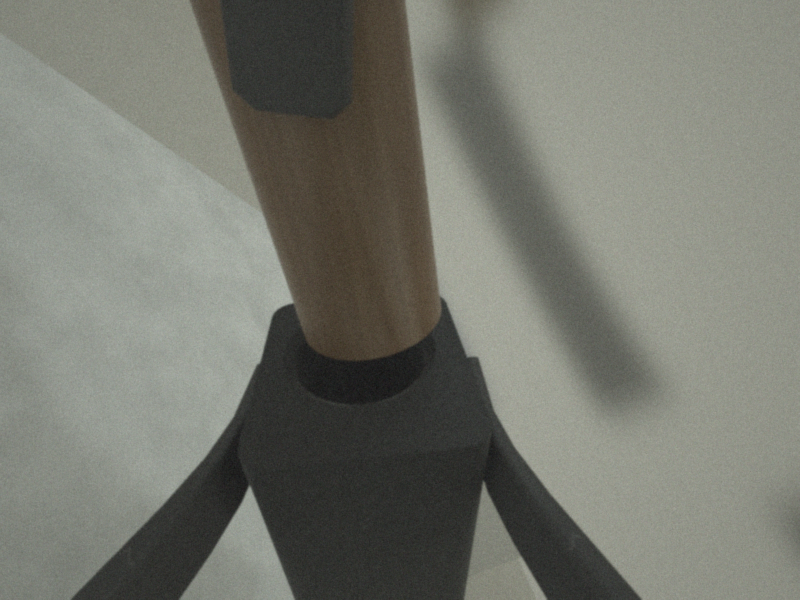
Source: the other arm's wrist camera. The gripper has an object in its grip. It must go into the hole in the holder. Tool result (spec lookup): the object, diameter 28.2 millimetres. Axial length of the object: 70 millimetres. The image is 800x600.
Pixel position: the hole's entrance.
(360, 347)

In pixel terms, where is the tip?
(372, 314)

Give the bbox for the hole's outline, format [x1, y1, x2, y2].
[292, 309, 426, 397]

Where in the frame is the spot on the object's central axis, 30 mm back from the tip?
(338, 166)

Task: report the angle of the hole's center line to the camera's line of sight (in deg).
50 deg

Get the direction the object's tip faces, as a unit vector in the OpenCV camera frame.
[0.15, 0.84, 0.52]

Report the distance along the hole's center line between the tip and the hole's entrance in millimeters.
9 mm

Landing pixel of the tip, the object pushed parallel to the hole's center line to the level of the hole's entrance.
(374, 349)

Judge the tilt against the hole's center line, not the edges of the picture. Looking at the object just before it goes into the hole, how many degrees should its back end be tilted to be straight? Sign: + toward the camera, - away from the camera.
+2°

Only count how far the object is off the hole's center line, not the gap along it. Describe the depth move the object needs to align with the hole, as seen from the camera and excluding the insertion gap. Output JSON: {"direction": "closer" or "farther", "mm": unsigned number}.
{"direction": "farther", "mm": 1}

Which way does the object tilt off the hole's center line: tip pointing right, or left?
right

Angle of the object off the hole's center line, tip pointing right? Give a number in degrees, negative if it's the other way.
7

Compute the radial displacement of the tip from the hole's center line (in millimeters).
3 mm
